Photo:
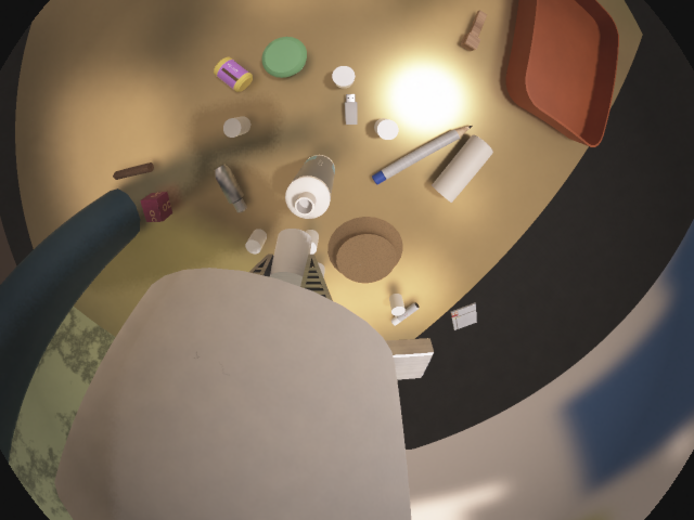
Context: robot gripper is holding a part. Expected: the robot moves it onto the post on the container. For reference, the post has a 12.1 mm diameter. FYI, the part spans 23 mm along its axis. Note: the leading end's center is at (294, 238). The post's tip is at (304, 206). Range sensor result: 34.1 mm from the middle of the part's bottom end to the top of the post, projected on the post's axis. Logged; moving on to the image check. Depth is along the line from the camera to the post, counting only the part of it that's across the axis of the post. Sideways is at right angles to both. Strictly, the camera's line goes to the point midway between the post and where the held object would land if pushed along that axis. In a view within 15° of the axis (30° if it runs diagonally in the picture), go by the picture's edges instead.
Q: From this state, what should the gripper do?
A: Swing the part's rear end 8° left and 22° closer to the camera, pivoting on its leading end. Move the part 1.2 mm left and 2.5 mm closer to the camera. Then guide it straight on.
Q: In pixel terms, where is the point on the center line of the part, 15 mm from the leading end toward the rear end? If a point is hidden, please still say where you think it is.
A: (290, 264)
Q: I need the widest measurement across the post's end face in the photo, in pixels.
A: 20
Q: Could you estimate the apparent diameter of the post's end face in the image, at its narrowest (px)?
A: 18
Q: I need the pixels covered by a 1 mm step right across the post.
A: 1.6
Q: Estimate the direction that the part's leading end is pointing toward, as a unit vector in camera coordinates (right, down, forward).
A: [0.02, -0.85, 0.52]
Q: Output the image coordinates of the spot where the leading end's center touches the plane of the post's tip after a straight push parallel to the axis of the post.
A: (304, 210)
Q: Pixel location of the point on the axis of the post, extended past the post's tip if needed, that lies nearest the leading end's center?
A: (294, 233)
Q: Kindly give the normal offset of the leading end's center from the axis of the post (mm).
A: 2.8
